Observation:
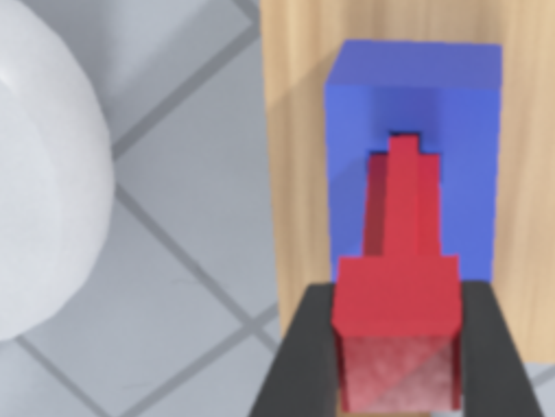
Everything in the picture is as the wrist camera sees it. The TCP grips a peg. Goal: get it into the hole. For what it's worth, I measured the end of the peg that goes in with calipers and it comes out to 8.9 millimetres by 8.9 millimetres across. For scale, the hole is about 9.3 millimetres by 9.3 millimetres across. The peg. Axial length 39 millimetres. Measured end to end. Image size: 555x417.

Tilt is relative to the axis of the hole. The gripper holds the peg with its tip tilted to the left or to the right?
The tip is tilted to the left.

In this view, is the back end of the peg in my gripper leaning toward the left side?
No

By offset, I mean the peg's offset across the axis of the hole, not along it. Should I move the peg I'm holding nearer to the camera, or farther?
I should move it farther.

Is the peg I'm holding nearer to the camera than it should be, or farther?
It's nearer than it should be.

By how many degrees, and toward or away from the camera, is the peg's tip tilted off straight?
6.6 degrees, toward the camera.

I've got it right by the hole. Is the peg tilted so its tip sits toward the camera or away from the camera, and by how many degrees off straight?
Tip toward the camera, 6.6°

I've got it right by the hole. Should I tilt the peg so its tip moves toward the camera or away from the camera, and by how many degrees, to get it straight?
Tip away from the camera, 6.6°
